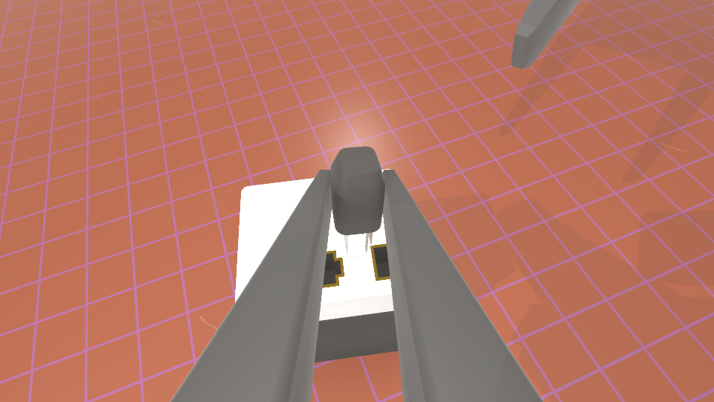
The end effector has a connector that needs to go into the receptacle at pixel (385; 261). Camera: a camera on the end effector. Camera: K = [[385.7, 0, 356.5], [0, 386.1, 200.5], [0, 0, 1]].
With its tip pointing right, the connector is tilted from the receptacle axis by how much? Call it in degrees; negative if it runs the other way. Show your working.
Tip at (354, 243)
30 mm back along its center line: (357, 183)
If it were straight, that would be at (349, 194)
The difference has a component of 7.9 px right
At about 3.47 px/mm, that's 7.9 / 3.47 = 2.3 mm
Its tail end leans asin(2.3 / 30) = 4° that way, so its tip points left
Final answer: -4

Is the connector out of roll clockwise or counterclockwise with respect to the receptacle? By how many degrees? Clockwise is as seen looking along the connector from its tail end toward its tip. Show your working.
Across its tip, its midline runs from (342, 244) to (366, 241)
Matched to the receptacle, that would run from (342, 244) to (367, 242)
So it's rolled about 2° counterclockwise
Final answer: Counterclockwise, 2°

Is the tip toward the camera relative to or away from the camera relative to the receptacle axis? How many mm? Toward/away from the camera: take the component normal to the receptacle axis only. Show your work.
Tip at (354, 243), receptacle at (385, 261)
Gap along the axis ≈ 11.9 mm
Pushed straight in, it lands at (356, 258)
Its miss has a component of 4.0 px away from the camera
Scale that way ≈ 2.45 px/mm
Offset = 4.0 / 2.45 = 1.6 mm
Final answer: Away, 1.6 mm

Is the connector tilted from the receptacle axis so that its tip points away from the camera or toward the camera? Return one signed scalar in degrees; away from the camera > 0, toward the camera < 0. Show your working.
Tip at (354, 243)
30 mm back along its center line: (357, 183)
If it were straight, that would be at (349, 194)
The difference has a component of 11.6 px away from the camera
At about 2.82 px/mm, that's 11.6 / 2.82 = 4.1 mm
Its tail end leans asin(4.1 / 30) = 8° that way, so its tip points toward the camera
Final answer: -8

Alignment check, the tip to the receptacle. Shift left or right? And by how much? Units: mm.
Right, 10.9 mm

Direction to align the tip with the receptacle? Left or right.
Right
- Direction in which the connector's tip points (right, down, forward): [-0.03, 0.67, 0.74]
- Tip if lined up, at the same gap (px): (385, 246)
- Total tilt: 9°
